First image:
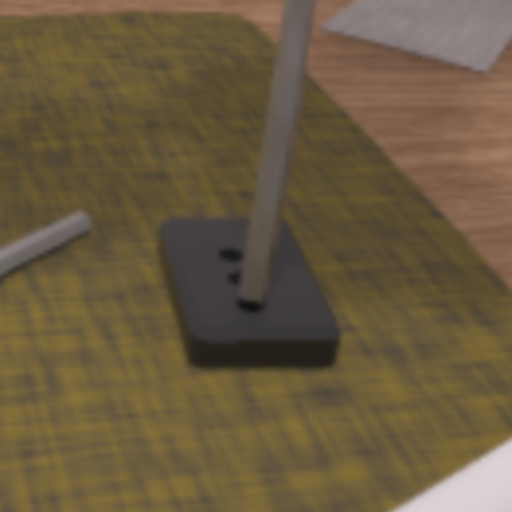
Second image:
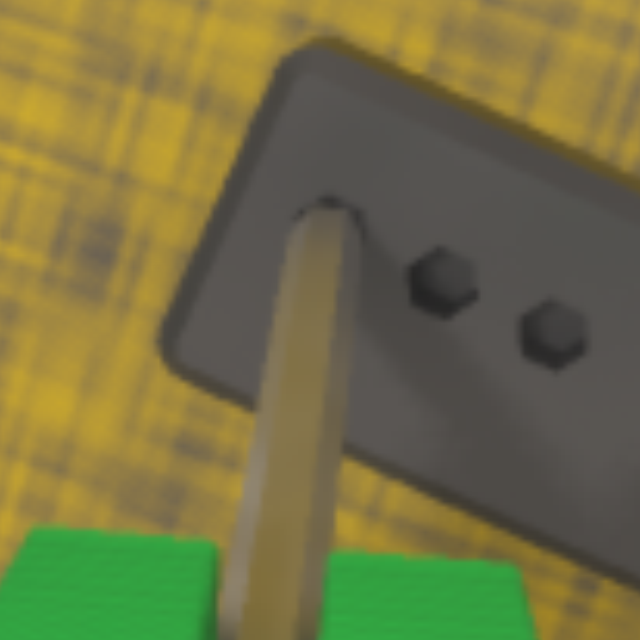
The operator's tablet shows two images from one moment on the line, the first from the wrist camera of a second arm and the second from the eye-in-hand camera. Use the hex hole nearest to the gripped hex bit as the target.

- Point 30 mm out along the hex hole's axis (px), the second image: (260, 323)
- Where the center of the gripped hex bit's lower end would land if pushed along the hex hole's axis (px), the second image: (329, 232)
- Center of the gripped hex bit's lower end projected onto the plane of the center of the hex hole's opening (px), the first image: (251, 304)
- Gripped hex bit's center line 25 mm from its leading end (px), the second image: (309, 358)
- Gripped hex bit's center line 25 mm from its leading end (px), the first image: (273, 170)
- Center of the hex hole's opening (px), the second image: (331, 231)
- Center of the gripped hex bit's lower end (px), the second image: (326, 236)
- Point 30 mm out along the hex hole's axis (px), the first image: (270, 159)
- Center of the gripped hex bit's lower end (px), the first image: (252, 297)

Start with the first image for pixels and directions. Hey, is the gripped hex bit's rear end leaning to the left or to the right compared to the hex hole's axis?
Right

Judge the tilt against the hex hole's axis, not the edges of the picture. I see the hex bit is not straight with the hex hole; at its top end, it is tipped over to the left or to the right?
It is tipped to the right.

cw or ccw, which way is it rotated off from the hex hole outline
ccw

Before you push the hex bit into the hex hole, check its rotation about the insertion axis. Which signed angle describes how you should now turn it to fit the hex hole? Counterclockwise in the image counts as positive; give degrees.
-19°
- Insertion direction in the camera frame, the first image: [-0.03, 0.77, 0.64]
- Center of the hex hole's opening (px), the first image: (250, 304)

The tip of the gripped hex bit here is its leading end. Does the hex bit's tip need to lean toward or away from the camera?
It needs to lean away from the camera.
